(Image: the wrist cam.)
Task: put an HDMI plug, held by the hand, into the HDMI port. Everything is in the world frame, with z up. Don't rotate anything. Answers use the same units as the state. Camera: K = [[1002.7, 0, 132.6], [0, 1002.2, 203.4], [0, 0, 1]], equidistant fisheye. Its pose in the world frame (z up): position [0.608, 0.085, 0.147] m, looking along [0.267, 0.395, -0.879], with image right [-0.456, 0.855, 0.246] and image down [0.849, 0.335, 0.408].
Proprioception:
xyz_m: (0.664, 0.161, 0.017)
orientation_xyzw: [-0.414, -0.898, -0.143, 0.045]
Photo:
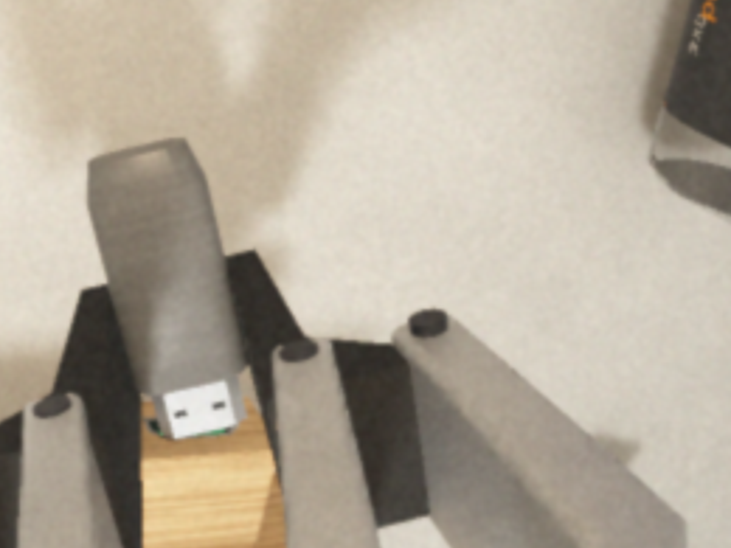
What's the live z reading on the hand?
0.017 m
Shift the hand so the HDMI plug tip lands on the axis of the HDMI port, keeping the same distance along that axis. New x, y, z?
(0.664, 0.161, 0.013)
